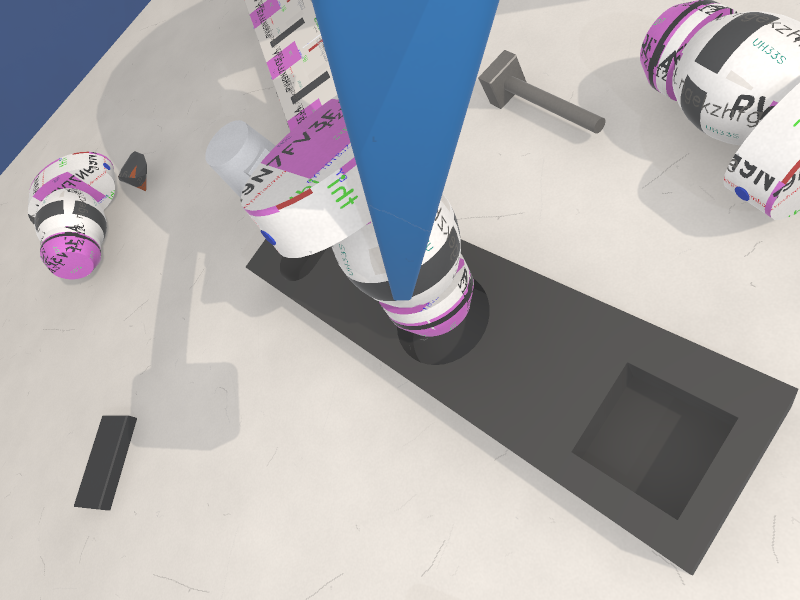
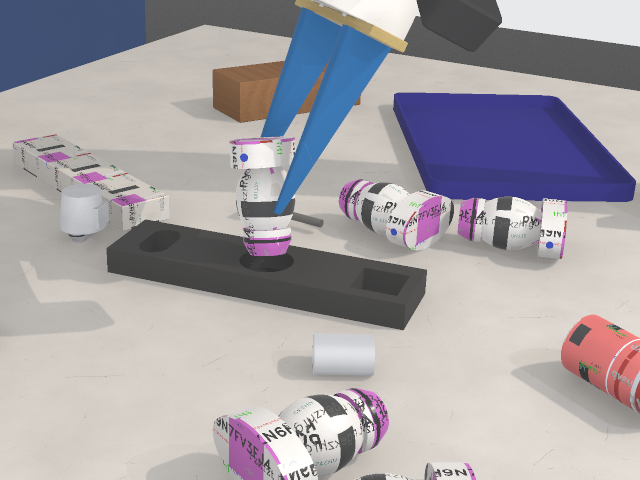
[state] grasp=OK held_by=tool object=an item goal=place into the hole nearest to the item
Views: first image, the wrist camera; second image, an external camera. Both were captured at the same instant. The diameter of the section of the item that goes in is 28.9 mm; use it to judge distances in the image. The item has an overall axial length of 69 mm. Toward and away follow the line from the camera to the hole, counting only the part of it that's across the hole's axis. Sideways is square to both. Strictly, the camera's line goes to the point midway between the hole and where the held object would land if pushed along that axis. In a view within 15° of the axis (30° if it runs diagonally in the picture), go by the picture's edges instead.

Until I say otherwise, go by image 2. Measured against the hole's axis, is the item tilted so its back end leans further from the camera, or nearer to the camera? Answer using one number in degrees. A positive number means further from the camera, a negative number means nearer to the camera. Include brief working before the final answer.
If it were straight, the item would be seen about 65° from end-on
It's seen about 81° from end-on
Its back end leans 81 - 65 = 16° further from the camera, so its tip points nearer to the camera
Answer: 16
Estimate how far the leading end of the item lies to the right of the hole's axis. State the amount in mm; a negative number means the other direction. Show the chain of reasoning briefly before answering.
Tip at (267, 253), hole at (266, 260)
Gap along the axis ≈ 4.3 mm
Pushed straight in, it lands at (267, 259)
Its miss has a component of 1.1 px to the right
Scale that way ≈ 1.66 px/mm
Offset = 1.1 / 1.66 = 0.7 mm
Answer: 0.7
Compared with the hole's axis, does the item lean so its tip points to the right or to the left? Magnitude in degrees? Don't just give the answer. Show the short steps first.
Tip at (267, 253)
50 mm back along its center line: (264, 170)
If it were straight, that would be at (269, 175)
The difference has a component of 5.3 px to the left
At about 1.7 px/mm, that's 5.3 / 1.7 = 3.1 mm
Its back end leans asin(3.1 / 50) = 4° that way, so its tip points to the right
Answer: right, 4°
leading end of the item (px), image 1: (438, 309)
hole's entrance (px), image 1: (441, 317)
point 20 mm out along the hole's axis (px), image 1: (415, 291)
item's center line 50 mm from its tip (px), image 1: (368, 190)
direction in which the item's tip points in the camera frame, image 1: [0.42, 0.64, 0.64]
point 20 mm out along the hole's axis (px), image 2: (267, 230)
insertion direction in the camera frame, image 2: [-0.04, 0.91, 0.40]
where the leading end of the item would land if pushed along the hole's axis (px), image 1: (443, 315)
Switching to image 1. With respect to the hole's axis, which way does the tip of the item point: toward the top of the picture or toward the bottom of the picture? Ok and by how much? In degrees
down, 11°
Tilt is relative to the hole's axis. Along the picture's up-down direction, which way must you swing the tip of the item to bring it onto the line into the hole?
Upward
